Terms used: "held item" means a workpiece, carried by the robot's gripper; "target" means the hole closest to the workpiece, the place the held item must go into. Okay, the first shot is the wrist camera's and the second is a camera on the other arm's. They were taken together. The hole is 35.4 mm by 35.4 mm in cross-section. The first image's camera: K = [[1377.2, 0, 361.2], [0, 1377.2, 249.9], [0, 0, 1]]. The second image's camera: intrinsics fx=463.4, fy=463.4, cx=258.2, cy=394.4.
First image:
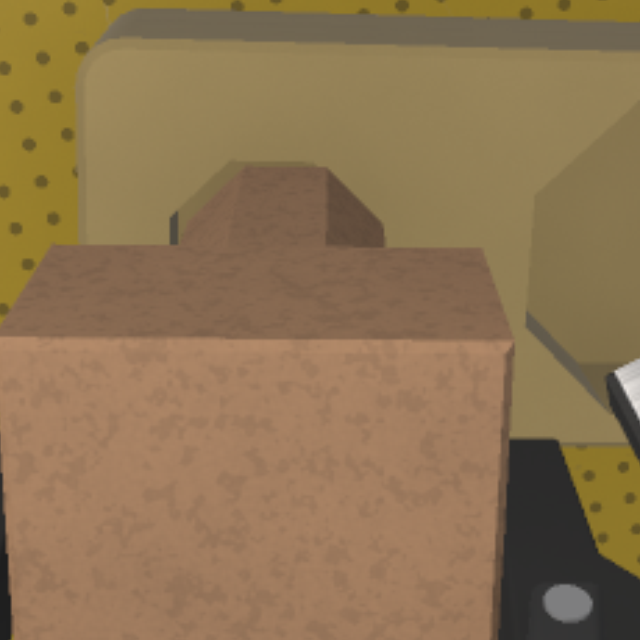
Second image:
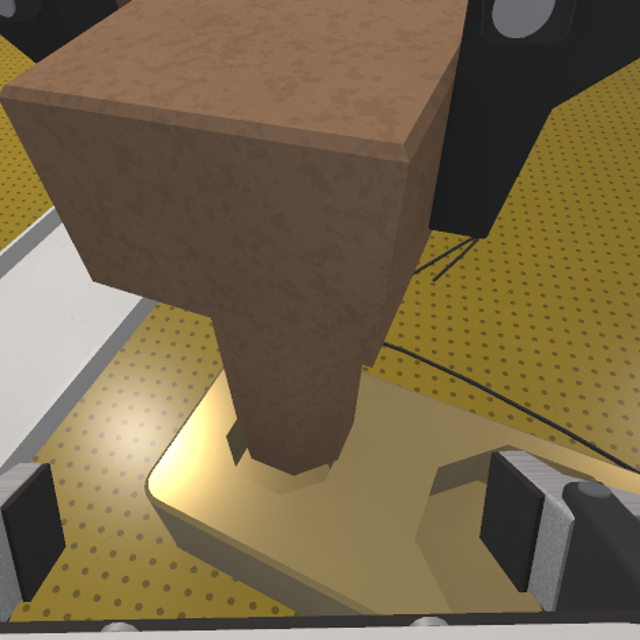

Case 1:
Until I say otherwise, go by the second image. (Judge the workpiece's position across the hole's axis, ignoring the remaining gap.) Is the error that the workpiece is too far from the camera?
Yes

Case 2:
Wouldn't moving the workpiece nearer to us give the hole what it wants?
Yes

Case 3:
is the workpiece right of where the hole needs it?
yes

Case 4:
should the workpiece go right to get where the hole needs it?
no

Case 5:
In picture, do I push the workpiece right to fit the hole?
No

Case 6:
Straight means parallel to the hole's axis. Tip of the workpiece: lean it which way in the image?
Left

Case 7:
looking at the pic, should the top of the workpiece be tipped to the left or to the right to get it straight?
right

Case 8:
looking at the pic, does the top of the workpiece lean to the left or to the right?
left
